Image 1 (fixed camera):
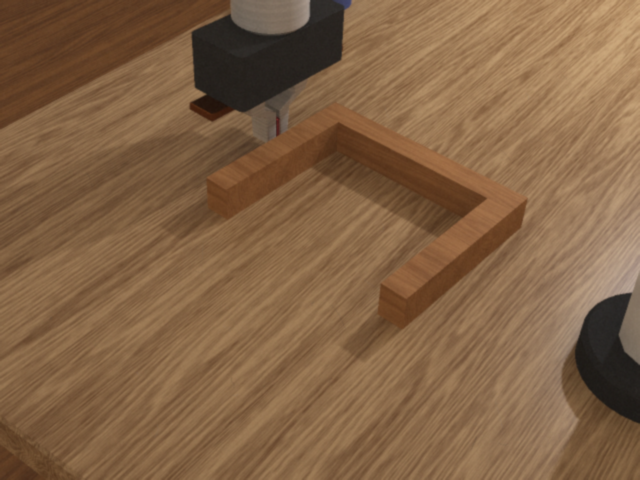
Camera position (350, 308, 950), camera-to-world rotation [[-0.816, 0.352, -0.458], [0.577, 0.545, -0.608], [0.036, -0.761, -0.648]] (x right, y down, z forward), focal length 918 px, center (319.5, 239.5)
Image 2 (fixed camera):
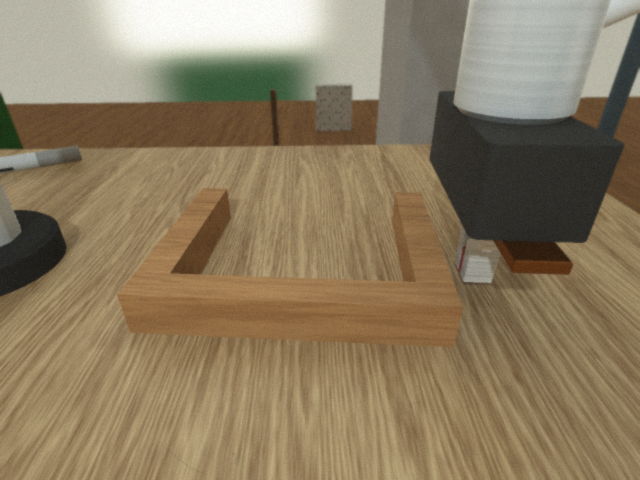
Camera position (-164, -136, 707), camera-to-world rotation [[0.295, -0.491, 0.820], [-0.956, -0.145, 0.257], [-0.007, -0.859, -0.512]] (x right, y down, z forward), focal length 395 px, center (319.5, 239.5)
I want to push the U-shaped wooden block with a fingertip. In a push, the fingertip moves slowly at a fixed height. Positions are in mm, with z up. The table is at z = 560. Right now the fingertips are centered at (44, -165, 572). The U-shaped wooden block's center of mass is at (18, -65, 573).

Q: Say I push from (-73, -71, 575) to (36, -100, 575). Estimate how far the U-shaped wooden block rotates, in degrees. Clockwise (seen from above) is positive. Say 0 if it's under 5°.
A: -24
